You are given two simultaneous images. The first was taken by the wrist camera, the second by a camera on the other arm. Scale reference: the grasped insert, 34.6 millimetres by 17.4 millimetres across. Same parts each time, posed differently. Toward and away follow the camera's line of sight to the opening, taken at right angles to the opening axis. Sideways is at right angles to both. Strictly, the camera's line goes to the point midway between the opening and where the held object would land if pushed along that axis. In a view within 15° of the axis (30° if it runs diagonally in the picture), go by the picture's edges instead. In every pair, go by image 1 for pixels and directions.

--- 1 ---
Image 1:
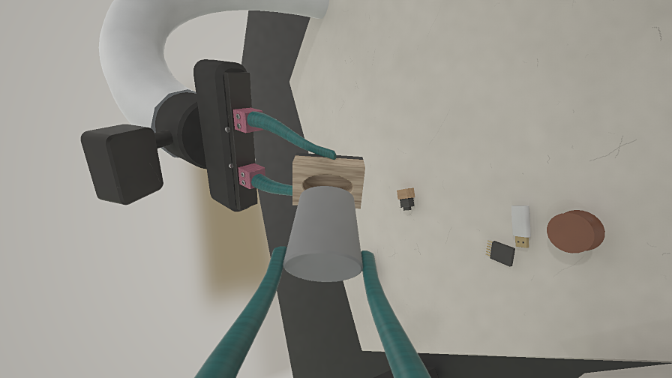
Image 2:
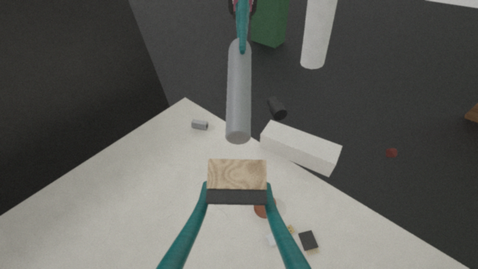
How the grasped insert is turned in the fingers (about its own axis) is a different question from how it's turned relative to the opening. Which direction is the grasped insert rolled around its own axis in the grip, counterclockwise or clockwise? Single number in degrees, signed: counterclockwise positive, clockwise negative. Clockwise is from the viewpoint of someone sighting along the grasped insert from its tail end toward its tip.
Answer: 0
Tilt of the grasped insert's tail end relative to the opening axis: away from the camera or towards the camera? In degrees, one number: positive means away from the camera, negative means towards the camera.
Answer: 0
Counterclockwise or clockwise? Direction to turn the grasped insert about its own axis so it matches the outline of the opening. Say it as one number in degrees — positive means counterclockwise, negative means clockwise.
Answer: 0
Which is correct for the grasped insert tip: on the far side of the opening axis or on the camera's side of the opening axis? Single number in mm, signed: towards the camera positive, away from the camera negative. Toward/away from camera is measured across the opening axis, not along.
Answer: 0.0
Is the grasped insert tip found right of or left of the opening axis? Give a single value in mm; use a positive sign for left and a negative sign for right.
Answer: 0.0
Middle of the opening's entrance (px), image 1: (327, 186)
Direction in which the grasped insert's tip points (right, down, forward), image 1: [-0.01, -0.44, 0.90]
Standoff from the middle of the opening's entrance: 17.3 mm

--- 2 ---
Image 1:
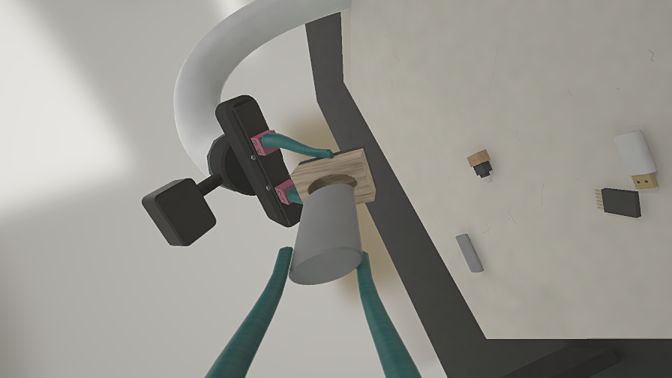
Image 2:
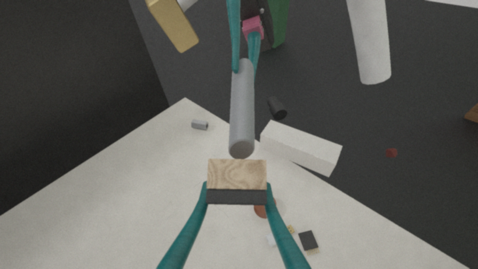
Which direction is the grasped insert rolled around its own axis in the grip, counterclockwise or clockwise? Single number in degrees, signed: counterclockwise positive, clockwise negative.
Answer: 27
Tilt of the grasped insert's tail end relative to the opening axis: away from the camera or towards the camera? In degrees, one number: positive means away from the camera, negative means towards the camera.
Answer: -8
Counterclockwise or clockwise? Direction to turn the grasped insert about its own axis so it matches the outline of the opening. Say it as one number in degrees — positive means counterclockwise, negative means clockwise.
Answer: -4
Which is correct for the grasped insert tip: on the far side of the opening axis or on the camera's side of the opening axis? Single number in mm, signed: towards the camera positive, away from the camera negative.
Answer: -2.7
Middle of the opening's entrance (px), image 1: (331, 187)
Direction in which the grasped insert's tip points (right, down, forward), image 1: [-0.01, -0.44, 0.90]
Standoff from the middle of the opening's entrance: 8.7 mm

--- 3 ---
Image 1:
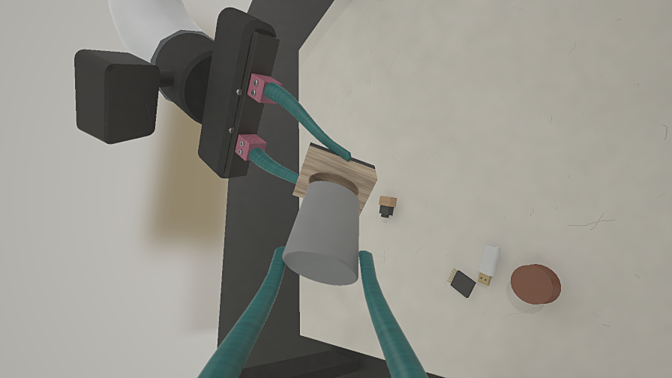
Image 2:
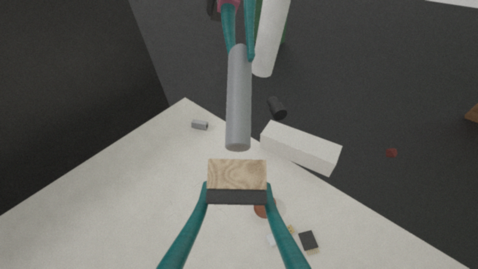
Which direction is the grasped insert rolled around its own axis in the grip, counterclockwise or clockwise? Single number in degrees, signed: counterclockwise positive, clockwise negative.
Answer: -16
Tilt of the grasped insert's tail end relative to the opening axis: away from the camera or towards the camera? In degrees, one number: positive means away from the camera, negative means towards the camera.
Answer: -1
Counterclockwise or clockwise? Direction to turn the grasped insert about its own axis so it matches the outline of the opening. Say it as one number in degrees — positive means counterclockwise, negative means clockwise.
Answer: -1
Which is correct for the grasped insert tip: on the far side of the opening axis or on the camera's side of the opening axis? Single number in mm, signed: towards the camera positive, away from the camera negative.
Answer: 0.0
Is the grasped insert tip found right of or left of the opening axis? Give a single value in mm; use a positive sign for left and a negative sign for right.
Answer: 0.0
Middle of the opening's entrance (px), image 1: (334, 187)
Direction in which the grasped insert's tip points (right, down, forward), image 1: [0.07, -0.47, 0.88]
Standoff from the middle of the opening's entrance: 10.7 mm
